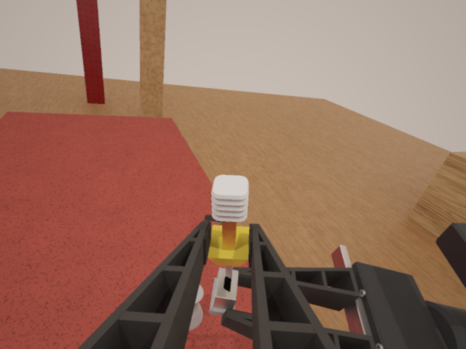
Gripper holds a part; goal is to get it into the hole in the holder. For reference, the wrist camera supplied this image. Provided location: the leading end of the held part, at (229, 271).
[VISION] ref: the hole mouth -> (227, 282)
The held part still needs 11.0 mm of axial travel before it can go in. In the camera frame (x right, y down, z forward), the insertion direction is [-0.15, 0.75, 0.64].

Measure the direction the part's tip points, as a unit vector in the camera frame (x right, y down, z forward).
[-0.02, 0.84, 0.54]
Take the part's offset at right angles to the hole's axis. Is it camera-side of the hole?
No.
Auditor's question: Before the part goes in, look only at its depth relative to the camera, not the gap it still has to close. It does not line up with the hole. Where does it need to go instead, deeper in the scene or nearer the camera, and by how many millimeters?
Nearer the camera, 2 mm
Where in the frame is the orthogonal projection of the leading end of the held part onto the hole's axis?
(230, 274)
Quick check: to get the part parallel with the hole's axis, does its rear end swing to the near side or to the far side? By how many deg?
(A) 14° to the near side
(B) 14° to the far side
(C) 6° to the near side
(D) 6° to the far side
C
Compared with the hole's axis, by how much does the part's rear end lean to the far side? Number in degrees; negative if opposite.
+6
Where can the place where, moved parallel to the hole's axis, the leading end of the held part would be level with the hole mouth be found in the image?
(226, 279)
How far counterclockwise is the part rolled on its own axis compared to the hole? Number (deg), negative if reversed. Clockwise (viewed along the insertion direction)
+1
